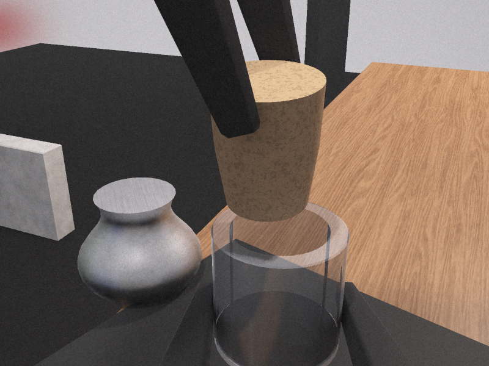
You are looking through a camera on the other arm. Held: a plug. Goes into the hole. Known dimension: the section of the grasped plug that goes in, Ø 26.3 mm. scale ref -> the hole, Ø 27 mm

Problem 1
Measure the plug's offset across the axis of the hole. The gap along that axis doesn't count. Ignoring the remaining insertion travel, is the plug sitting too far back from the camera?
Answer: Yes.
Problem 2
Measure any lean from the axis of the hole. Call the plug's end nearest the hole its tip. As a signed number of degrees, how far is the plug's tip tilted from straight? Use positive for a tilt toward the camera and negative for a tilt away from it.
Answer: -6°
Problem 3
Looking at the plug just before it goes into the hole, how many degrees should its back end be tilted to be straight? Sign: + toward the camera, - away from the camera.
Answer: -6°
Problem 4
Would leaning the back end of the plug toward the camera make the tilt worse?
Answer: Yes
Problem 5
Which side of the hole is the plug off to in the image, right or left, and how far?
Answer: Left, 3.6 mm
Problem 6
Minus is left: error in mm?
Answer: -3.6 mm
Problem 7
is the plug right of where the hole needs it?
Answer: no
